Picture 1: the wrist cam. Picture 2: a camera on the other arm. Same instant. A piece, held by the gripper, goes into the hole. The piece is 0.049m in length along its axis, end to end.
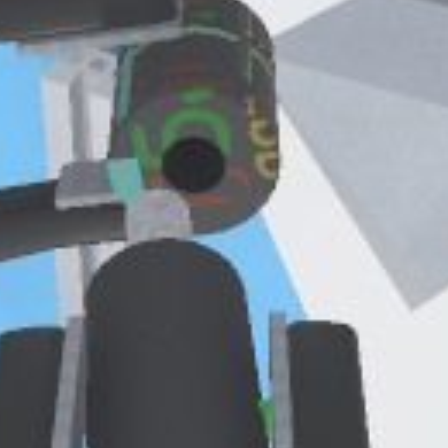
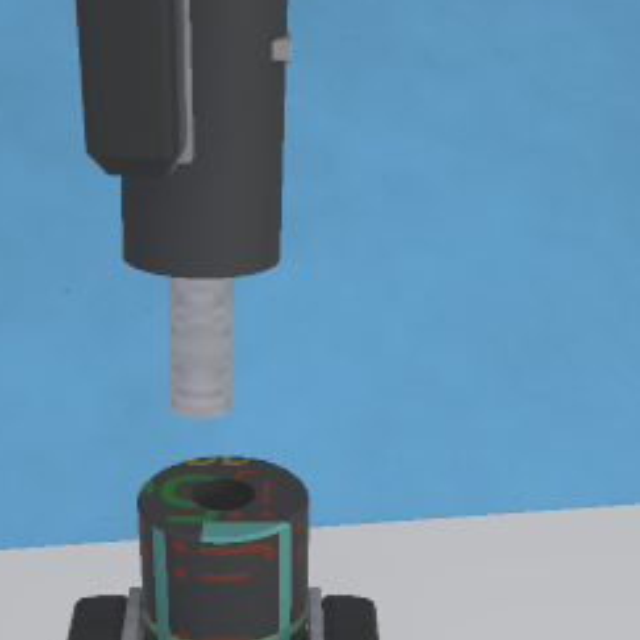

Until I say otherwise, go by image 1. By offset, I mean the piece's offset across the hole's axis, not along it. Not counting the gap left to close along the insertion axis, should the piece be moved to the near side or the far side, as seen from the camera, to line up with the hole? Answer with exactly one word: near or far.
far
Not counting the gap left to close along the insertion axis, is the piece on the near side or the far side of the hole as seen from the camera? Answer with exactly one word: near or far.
near
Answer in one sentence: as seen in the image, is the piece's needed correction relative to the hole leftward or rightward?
Its needed correction is rightward.
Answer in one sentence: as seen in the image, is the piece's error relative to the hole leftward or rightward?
Its error is leftward.
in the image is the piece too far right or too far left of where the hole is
too far left
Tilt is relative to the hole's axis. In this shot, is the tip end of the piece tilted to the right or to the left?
It's tilted to the left.
